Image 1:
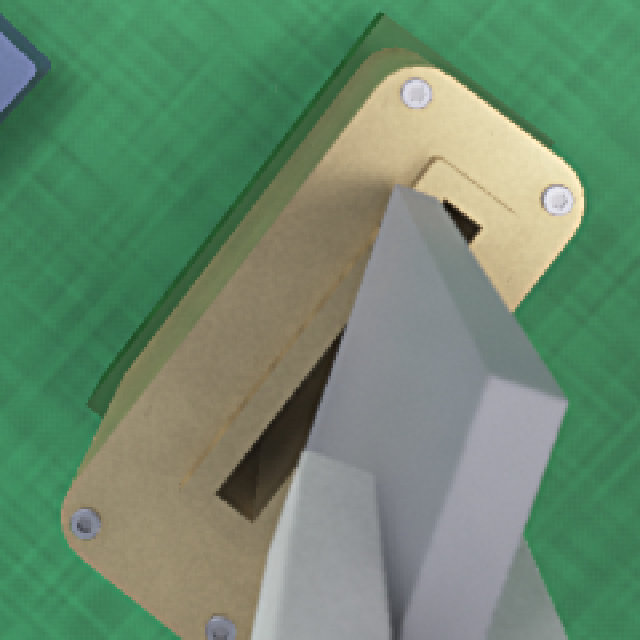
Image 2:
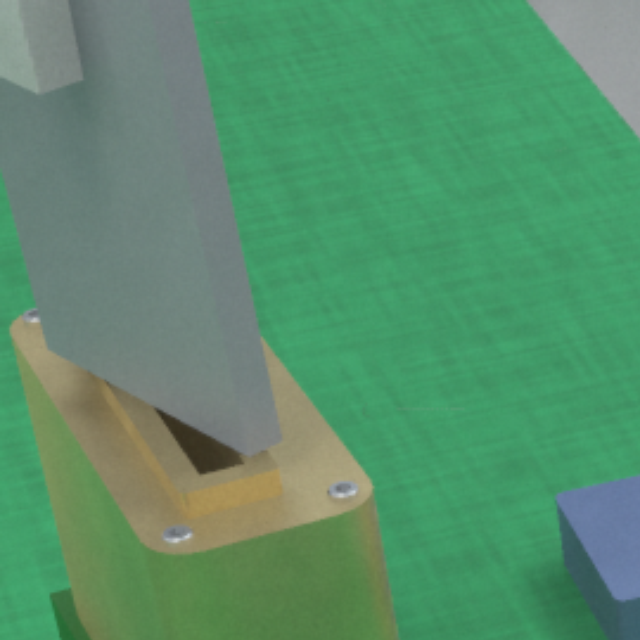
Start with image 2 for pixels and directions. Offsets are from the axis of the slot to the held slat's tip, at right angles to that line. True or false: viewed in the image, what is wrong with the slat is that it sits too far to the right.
False

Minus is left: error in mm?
-1 mm

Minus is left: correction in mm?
1 mm

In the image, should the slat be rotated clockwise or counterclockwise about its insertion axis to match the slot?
clockwise
